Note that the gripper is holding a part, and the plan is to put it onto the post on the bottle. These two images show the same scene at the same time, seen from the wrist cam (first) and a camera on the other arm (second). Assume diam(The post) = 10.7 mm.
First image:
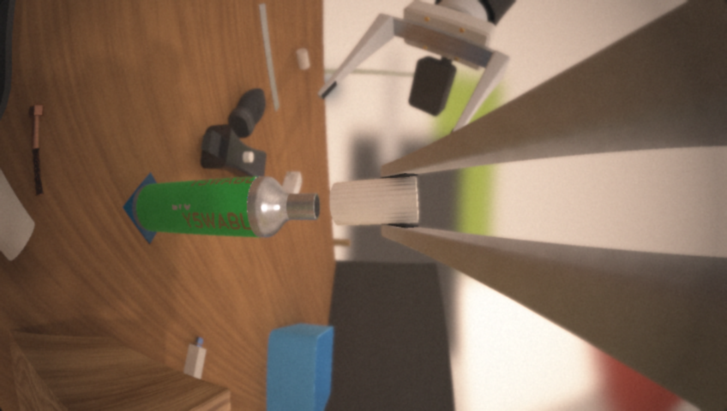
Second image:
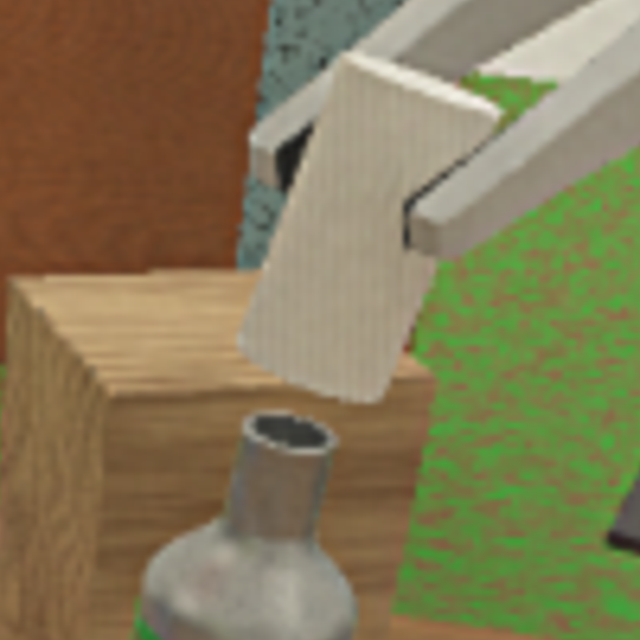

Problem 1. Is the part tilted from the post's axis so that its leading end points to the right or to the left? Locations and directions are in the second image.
Left

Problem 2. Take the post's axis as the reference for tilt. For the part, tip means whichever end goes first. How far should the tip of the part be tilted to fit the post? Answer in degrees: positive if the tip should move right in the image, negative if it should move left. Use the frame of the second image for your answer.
+8°

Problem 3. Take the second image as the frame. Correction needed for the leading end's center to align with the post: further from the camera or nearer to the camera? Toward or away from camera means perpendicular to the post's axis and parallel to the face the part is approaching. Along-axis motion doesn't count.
Further

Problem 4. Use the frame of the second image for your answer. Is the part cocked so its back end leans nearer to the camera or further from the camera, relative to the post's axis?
Further

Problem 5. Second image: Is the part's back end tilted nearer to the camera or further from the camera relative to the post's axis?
Further
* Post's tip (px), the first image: (317, 206)
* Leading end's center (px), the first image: (337, 203)
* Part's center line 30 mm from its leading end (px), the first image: (415, 199)
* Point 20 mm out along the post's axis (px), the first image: (368, 206)
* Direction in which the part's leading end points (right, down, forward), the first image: [-0.97, 0.05, 0.22]
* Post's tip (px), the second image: (290, 431)
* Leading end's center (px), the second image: (309, 368)
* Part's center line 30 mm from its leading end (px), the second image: (418, 90)
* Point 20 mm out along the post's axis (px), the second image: (331, 255)
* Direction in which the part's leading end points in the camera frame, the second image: [-0.30, 0.84, 0.45]
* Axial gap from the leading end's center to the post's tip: 7.9 mm
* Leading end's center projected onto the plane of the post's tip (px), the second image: (293, 435)
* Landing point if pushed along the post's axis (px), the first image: (317, 204)
